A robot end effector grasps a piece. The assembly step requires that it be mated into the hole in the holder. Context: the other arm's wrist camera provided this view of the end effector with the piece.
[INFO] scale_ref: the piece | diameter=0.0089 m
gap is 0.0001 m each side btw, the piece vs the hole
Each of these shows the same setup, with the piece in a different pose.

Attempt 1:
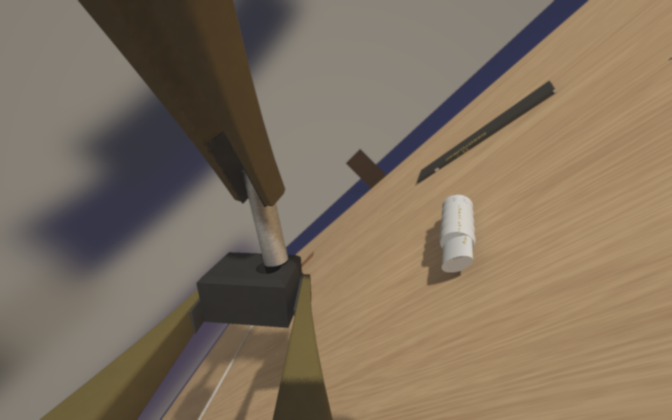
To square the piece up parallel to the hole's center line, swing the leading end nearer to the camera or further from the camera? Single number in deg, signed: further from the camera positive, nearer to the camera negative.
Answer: +5
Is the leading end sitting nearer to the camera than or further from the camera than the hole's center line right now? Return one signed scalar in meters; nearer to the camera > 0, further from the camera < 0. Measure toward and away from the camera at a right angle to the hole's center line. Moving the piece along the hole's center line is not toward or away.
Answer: -0.0027
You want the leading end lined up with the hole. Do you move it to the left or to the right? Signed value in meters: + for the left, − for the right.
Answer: +0.0029

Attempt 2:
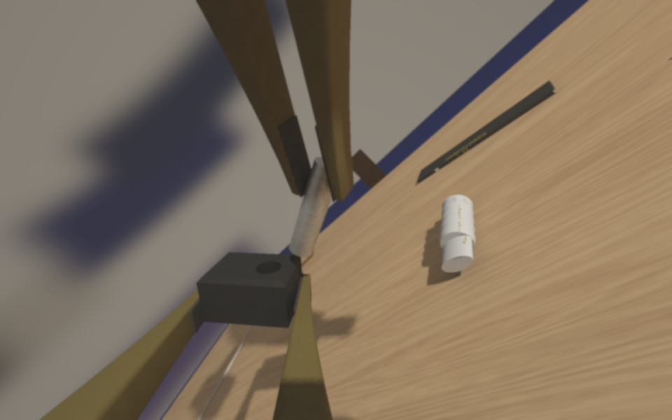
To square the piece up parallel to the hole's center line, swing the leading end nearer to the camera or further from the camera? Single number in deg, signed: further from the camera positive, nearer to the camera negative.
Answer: -14
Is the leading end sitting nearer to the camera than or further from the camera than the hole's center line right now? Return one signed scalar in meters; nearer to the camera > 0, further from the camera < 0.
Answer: -0.0008
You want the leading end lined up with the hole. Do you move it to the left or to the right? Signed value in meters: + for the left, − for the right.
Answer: +0.0122

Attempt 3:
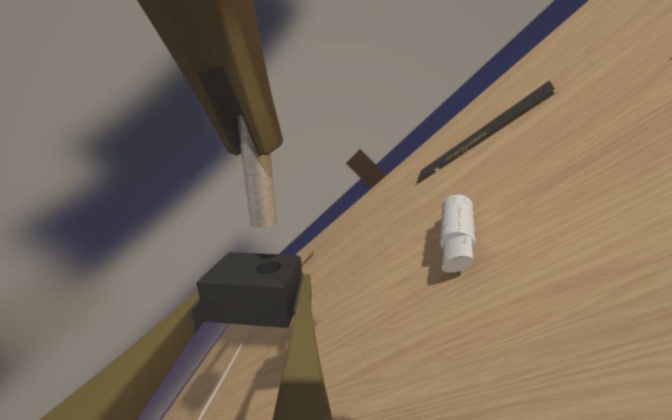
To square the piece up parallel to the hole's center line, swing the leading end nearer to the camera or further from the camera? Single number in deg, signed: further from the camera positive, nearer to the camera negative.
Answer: 0
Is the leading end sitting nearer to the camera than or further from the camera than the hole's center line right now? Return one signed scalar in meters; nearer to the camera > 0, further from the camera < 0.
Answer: +0.0001
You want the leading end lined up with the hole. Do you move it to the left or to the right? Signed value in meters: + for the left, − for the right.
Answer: 0.0000

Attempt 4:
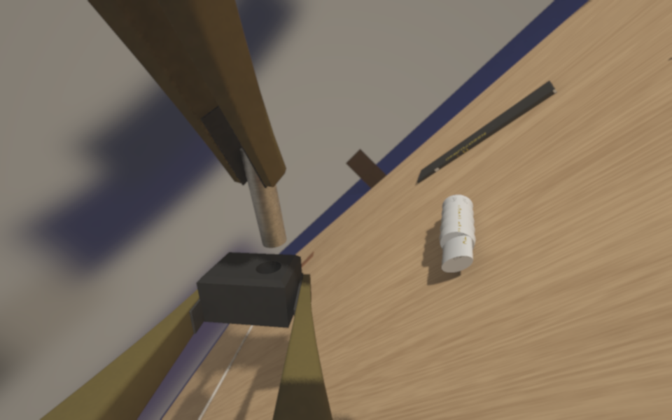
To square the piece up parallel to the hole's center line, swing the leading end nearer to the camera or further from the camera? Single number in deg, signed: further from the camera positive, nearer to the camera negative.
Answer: -6
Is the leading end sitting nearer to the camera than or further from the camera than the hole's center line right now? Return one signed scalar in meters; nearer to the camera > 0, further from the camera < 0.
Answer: -0.0035
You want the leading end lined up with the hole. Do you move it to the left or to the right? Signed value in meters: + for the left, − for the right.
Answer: +0.0031

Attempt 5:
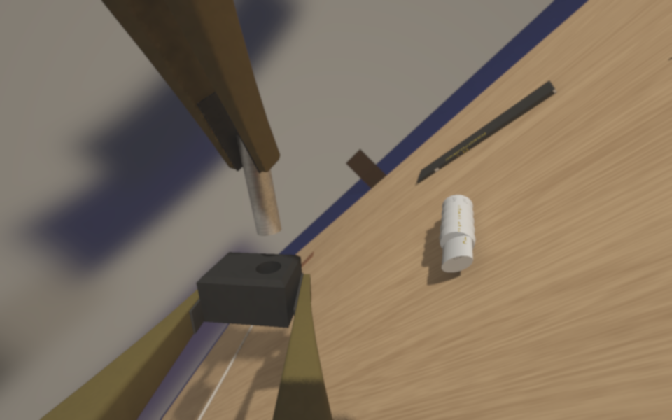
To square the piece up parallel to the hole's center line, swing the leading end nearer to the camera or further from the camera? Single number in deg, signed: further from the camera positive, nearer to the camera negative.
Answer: +2
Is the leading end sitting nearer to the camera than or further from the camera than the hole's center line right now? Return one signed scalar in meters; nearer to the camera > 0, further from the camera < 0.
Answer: -0.0049
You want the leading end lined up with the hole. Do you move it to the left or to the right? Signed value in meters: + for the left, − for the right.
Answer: +0.0017
